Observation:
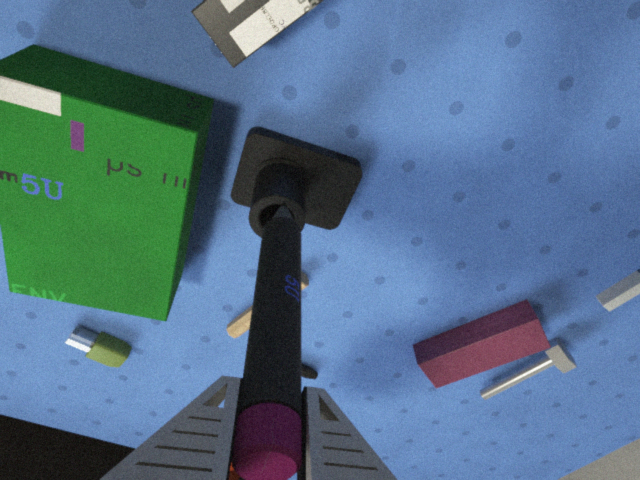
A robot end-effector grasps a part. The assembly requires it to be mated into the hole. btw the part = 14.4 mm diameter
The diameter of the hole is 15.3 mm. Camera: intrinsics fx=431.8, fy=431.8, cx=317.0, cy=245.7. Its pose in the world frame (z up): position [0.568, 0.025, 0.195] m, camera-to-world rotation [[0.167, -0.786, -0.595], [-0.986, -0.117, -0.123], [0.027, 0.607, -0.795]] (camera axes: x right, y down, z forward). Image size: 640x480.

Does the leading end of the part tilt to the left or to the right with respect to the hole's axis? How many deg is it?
0.0°

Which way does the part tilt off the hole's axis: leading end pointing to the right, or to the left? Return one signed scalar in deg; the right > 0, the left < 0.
0.0
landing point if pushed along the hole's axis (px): (283, 202)

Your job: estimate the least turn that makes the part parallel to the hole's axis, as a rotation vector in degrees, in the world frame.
[0, -3, 0]

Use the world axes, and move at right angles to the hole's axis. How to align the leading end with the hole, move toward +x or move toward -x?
-x

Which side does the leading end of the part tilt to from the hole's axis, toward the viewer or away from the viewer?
away

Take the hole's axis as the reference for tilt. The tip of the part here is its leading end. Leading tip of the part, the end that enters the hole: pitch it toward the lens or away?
Toward the lens
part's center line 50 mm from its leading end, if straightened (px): (278, 285)

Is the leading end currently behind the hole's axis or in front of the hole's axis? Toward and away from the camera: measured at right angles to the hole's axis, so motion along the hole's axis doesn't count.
in front

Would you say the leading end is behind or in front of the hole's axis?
in front
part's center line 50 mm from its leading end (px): (278, 280)
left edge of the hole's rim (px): (259, 218)
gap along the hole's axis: 1 mm
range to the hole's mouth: 18.7 cm

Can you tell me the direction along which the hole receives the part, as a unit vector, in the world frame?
[0.00, 0.00, -1.00]
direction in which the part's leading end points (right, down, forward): [-0.03, -0.57, 0.82]
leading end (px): (283, 204)
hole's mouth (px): (277, 220)
